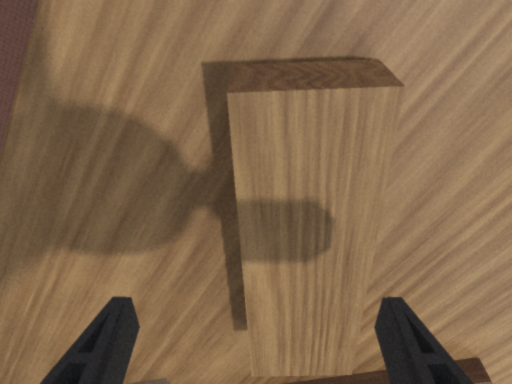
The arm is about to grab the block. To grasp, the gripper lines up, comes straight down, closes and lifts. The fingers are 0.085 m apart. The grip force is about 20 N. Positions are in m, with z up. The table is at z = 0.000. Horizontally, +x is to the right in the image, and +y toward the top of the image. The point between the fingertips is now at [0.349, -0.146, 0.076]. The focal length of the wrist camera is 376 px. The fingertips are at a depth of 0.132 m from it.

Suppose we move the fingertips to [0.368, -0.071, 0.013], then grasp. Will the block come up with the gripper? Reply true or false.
false
